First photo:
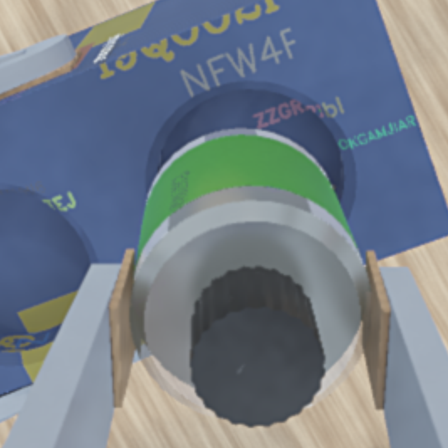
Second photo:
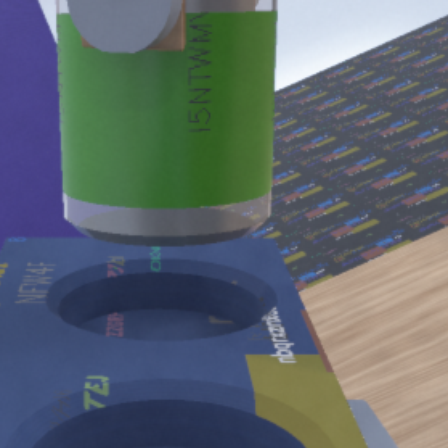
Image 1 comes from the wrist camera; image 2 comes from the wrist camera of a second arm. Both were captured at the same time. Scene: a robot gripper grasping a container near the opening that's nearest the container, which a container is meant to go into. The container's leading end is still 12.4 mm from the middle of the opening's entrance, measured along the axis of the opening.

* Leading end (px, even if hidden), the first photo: (241, 218)
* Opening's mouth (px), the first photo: (251, 184)
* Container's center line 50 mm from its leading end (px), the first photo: (257, 364)
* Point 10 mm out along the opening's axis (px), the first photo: (250, 204)
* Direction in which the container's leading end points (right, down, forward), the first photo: [-0.05, -0.34, 0.94]
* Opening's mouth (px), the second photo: (161, 294)
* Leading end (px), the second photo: (166, 224)
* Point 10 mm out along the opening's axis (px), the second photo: (161, 235)
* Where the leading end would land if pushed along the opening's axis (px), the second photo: (166, 299)
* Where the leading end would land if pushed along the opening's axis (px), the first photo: (242, 191)
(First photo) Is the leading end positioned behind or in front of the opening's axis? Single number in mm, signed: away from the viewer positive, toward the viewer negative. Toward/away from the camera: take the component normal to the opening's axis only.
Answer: 1.5
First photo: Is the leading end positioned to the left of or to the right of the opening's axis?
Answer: Left
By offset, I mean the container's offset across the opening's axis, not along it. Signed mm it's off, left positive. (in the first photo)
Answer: 1.6 mm
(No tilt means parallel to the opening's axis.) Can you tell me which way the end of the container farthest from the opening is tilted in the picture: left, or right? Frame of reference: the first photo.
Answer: Right
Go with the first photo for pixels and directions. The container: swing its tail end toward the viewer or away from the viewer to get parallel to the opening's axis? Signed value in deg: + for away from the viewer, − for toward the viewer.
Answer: 2.0
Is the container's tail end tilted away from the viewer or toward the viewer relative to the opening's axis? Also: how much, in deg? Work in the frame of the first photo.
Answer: Toward, 2.0 degrees
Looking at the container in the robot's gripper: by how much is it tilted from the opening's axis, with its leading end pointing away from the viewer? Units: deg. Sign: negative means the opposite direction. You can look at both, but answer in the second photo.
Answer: -3.4
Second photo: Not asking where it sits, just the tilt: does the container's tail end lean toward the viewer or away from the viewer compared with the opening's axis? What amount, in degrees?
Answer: Away, 3.4 degrees
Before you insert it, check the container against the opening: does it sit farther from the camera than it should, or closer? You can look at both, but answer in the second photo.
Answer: Closer
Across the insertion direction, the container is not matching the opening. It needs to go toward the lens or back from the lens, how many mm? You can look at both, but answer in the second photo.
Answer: Back from the lens, 2.0 mm.
